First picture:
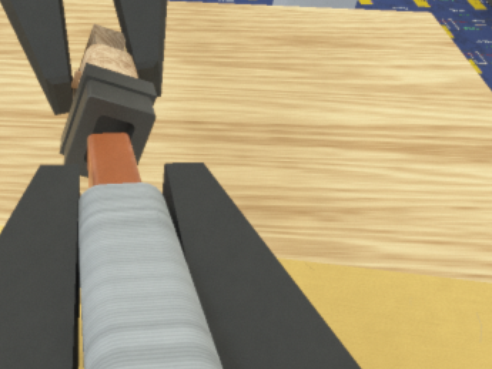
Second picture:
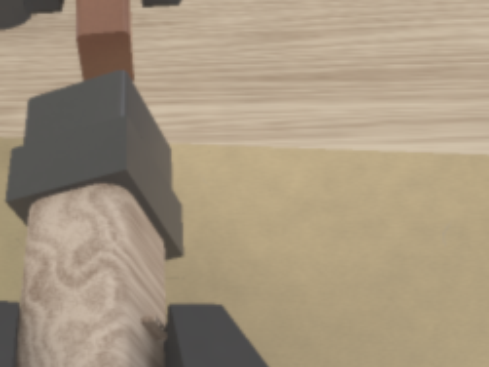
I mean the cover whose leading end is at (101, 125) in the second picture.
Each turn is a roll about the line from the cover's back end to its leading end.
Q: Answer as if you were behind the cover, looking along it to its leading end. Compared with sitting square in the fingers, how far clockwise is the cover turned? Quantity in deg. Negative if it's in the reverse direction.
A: -28
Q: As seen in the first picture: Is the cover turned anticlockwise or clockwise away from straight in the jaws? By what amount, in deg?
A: 28° clockwise
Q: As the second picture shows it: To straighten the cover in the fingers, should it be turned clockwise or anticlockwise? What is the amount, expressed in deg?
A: 28° clockwise
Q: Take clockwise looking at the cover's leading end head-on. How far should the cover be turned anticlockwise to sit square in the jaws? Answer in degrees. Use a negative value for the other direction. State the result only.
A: 28
